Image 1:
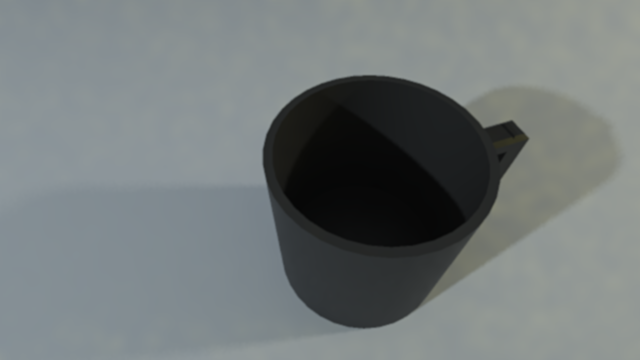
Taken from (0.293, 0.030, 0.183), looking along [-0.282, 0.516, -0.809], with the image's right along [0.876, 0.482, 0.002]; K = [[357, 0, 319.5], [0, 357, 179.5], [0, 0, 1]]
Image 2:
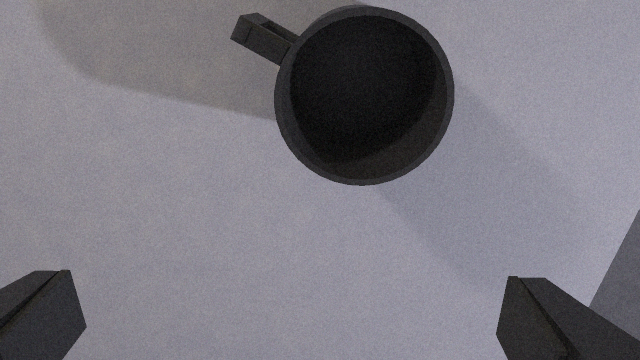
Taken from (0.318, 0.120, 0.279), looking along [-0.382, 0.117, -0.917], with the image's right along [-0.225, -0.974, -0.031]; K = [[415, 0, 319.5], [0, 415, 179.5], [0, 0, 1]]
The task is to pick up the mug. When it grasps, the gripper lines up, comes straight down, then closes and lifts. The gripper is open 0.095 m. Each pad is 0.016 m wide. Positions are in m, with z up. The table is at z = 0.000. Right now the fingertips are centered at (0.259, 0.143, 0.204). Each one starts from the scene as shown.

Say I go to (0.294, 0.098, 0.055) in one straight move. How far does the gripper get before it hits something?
About 0.144 m

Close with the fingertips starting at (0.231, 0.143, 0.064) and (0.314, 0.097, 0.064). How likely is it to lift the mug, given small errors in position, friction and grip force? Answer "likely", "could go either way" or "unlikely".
likely

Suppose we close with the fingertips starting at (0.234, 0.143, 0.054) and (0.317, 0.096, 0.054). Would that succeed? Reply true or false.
true

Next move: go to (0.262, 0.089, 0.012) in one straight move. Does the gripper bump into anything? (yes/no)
yes

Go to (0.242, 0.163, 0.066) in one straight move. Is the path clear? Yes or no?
No

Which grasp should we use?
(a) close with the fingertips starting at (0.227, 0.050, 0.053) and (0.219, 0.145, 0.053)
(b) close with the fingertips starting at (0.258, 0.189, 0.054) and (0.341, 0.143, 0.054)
(b)

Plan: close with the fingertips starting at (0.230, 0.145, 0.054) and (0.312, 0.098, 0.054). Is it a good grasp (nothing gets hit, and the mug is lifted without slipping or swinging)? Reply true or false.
true

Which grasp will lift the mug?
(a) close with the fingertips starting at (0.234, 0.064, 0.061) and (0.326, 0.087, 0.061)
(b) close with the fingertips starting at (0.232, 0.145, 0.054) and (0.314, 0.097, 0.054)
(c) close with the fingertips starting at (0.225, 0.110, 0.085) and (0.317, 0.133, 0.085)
(b)

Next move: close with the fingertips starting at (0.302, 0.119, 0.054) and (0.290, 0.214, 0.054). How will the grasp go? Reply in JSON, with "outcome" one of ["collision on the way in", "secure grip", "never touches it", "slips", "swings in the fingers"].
{"outcome": "collision on the way in"}

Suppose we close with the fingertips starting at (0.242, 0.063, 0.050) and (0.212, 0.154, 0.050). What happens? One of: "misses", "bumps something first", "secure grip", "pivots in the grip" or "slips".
slips

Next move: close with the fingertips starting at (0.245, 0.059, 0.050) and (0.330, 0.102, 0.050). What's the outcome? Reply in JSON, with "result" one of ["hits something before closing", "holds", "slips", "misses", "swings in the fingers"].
{"result": "slips"}

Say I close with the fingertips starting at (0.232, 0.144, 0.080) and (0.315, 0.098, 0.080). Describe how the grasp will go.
It's held firmly, and lifts cleanly.
